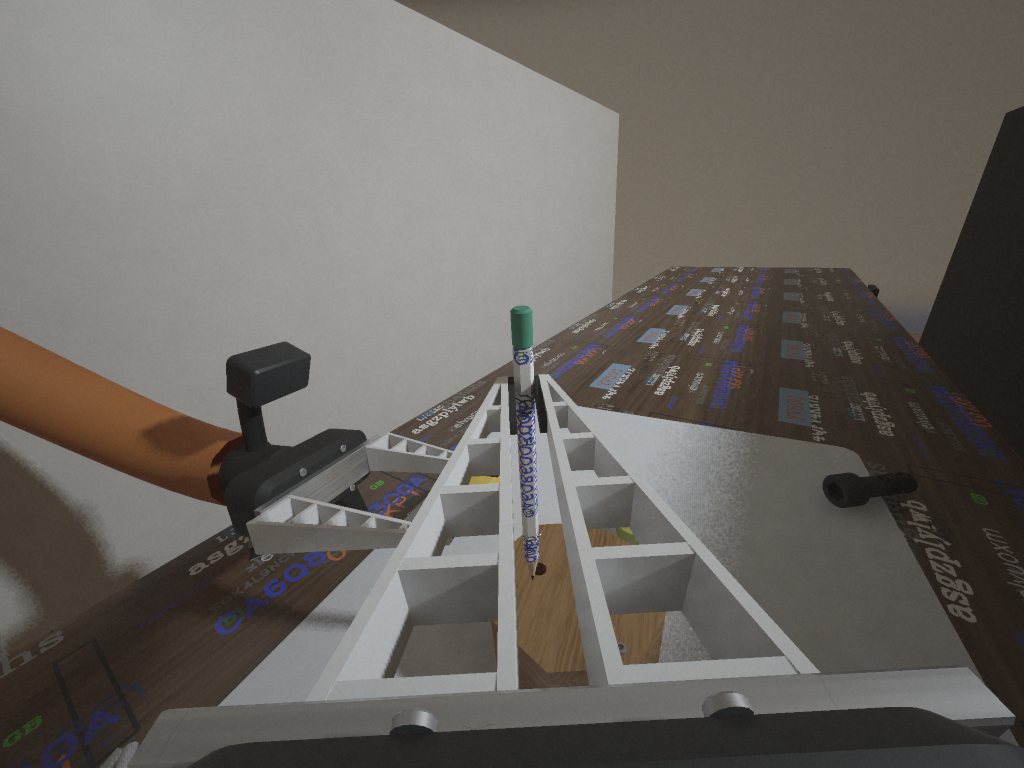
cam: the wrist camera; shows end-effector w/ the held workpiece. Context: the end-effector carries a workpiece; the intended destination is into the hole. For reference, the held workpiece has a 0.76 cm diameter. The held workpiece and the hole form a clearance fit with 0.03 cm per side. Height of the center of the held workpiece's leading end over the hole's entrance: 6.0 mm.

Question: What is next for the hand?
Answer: Tilt the workpiece's tail end 4 degrees away from the camera, pivoting on its bottom. Shift the workpiece 3.7 mm right and 11.3 mm away from the camera. Then push it straight in.
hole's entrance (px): (539, 568)
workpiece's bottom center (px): (532, 579)
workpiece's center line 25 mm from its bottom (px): (531, 545)
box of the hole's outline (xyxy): [531, 562, 546, 575]
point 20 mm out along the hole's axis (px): (537, 541)
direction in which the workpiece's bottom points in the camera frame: [0.05, 0.89, 0.46]
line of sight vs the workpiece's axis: 35 degrees
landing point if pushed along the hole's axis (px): (533, 587)
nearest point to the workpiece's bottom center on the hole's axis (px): (538, 560)
